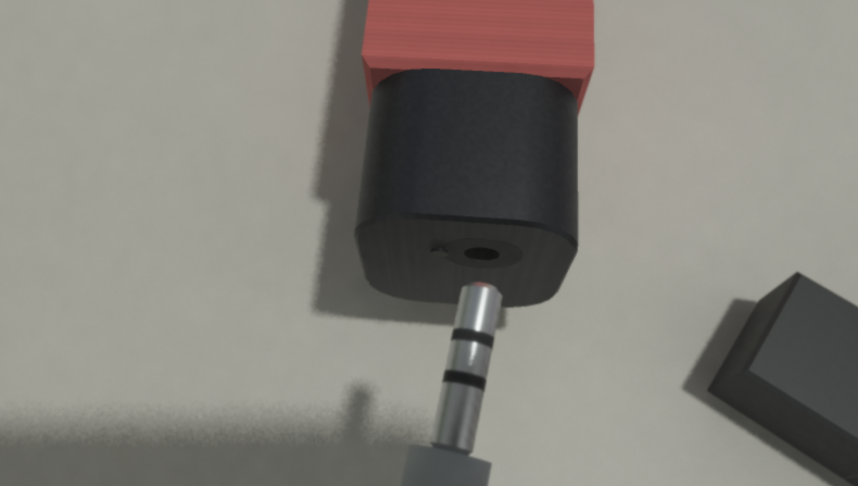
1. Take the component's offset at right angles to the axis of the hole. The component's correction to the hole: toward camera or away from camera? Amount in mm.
Away from camera, 19.7 mm.
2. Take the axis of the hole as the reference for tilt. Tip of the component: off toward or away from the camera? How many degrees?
Toward, 3°
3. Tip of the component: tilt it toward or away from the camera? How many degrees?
Away, 3°
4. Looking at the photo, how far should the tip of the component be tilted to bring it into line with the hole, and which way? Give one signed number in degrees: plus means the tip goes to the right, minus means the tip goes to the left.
-8°
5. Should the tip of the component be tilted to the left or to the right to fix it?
The tip should be tilted to the left.
